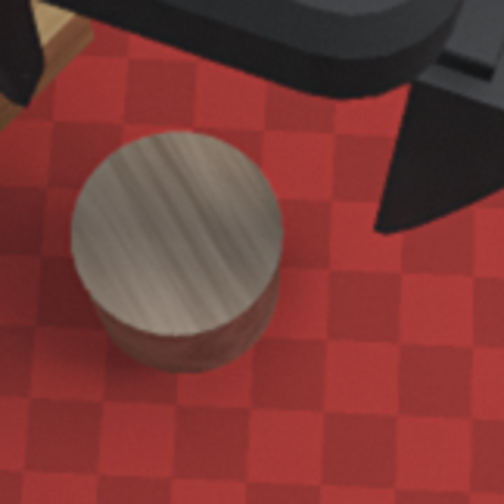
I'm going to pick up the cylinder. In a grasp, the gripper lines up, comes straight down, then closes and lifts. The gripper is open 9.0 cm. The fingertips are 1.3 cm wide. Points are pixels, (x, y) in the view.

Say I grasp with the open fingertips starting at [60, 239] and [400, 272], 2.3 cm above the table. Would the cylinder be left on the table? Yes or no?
No
